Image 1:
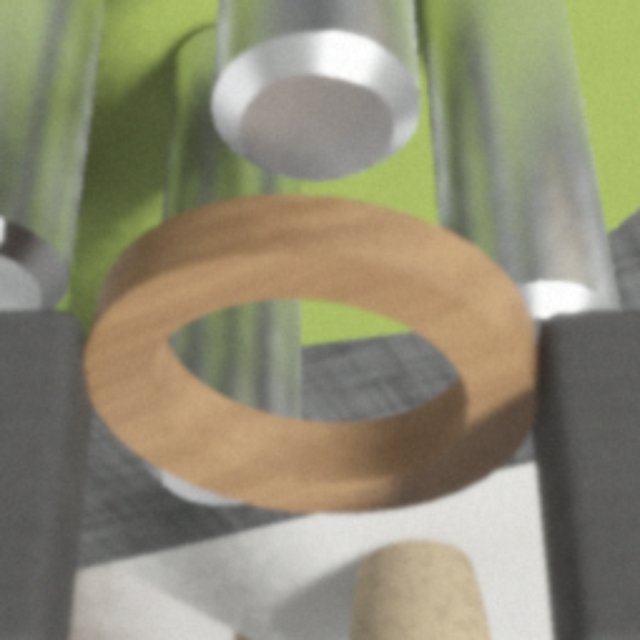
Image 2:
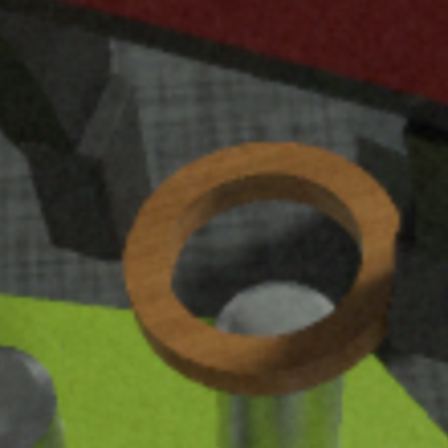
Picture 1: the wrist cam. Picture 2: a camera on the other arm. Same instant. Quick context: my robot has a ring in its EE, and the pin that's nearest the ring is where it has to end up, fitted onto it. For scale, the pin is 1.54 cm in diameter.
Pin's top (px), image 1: (316, 129)
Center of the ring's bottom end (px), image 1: (315, 336)
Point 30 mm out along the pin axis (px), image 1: (319, 499)
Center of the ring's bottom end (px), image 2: (267, 279)
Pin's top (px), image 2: (280, 329)
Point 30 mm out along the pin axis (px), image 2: (281, 174)
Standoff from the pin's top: 16 mm
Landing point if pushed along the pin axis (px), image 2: (268, 353)
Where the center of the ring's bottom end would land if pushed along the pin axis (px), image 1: (313, 162)
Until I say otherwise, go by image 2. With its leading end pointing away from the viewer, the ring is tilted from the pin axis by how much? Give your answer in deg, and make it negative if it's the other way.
-2
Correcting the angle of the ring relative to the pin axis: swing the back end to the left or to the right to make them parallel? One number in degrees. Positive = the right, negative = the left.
5
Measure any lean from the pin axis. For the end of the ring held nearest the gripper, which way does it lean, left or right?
left
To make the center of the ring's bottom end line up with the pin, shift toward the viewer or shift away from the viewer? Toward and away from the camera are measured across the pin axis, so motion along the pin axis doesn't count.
Away
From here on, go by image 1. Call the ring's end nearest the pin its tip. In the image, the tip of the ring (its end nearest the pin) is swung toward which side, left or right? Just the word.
right
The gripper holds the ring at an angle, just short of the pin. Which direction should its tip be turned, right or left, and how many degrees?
Left, 5 degrees
